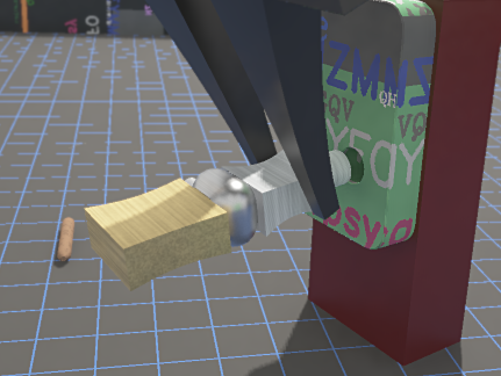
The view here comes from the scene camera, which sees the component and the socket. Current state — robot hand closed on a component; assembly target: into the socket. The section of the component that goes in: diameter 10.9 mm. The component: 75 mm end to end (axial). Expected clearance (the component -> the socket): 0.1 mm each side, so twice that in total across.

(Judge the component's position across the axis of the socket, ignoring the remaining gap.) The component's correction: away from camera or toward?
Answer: Toward the camera.

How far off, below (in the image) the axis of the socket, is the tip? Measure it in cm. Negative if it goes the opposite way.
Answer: -0.05

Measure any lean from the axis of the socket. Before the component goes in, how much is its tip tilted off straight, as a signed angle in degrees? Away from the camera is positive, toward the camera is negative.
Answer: -6°

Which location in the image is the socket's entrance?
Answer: [351, 165]

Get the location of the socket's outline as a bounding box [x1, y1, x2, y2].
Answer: [339, 148, 363, 183]

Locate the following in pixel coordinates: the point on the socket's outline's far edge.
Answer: [340, 168]

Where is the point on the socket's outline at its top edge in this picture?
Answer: [347, 148]

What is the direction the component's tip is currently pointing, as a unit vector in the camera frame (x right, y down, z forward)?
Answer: [0.81, -0.26, 0.52]

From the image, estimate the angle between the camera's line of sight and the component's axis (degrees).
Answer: 58

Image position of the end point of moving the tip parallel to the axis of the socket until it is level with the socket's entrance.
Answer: [348, 164]

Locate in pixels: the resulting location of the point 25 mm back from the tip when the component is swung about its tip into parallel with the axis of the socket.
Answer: [274, 179]

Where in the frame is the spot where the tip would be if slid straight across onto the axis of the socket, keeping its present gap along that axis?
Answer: [343, 167]
